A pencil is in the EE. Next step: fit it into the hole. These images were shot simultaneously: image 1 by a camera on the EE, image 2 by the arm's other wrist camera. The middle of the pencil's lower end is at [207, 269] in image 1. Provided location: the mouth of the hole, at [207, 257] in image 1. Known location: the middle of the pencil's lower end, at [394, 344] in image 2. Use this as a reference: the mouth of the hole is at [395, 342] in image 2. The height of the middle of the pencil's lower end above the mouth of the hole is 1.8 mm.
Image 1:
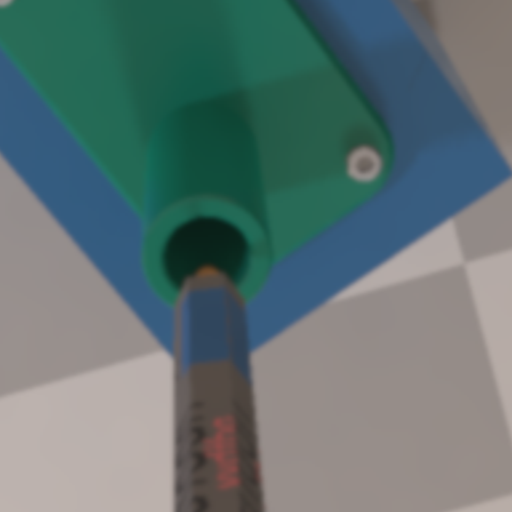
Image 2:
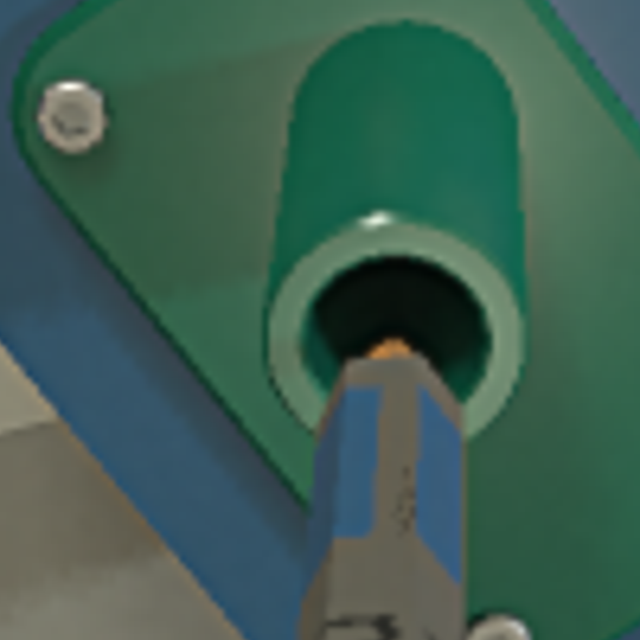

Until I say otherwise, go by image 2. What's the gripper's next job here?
It's lined up and straight, so push it straight in.
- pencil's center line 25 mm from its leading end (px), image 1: [212, 364]
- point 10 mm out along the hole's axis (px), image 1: [208, 292]
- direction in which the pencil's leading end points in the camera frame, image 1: [-0.05, -0.37, 0.93]
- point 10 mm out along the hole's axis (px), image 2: [392, 414]
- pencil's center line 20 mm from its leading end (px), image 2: [386, 497]
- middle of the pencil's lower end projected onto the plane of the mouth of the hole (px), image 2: [394, 332]
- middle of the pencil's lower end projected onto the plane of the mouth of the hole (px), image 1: [207, 263]
